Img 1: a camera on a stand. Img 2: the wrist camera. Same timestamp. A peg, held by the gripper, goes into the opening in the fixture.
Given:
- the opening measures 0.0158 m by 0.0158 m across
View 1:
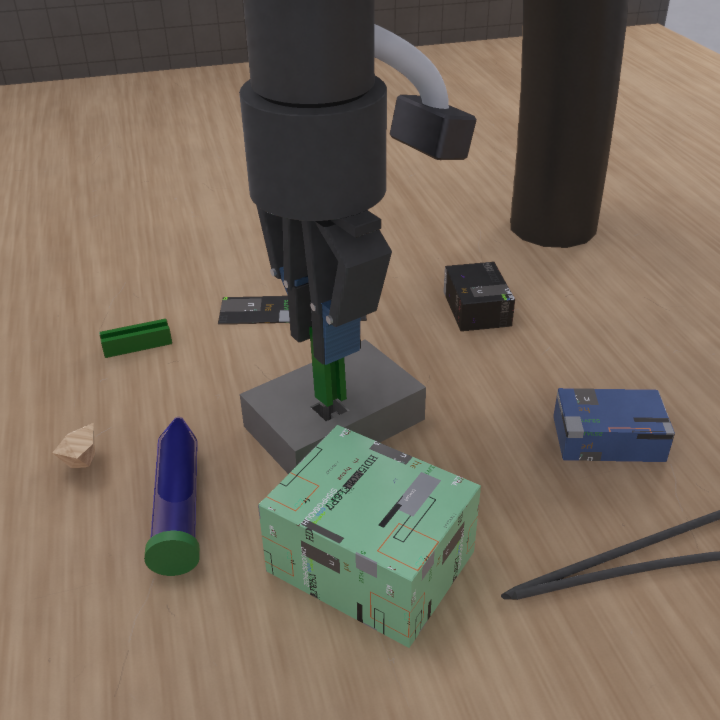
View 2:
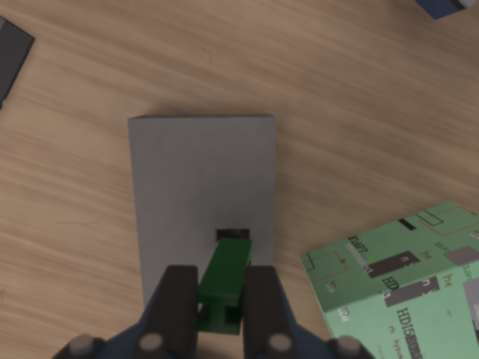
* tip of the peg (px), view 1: [330, 399]
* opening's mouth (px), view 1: [329, 408]
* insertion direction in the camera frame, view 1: [0.01, 0.80, 0.60]
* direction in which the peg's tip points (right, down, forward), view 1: [0.04, 0.88, 0.48]
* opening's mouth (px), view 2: [233, 245]
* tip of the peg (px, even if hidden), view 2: [236, 252]
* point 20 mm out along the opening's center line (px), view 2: [233, 266]
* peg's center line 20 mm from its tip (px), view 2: [230, 273]
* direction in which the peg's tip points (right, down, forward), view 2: [0.13, -0.18, 0.97]
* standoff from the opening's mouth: 0.0083 m
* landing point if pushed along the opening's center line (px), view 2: [236, 244]
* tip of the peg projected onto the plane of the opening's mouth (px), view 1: [331, 409]
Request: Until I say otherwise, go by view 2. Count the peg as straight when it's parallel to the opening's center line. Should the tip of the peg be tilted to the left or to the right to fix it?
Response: The tip should be tilted to the left.
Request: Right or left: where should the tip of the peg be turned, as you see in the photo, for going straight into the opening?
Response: left
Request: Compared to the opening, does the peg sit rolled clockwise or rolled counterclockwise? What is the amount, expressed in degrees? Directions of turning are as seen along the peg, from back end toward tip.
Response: 1° clockwise
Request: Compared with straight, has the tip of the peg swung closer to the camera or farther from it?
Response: farther
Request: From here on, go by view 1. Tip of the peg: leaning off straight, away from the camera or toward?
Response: Toward
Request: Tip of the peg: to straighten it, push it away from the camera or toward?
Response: Away
